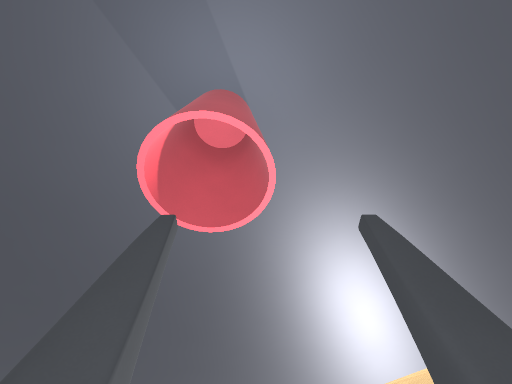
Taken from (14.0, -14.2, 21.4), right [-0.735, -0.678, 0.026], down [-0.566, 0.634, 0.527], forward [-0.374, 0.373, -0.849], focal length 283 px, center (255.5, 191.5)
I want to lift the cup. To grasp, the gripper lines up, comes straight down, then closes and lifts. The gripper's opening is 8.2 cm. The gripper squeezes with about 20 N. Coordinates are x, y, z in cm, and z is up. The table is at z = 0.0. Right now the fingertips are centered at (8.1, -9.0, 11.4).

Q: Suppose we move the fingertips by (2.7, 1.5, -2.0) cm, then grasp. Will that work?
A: No

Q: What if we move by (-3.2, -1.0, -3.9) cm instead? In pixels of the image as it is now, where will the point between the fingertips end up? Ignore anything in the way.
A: (314, 199)

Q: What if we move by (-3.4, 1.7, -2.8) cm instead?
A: (287, 239)

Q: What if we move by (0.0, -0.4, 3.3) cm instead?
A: (283, 274)

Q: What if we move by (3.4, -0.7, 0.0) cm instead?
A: (218, 165)
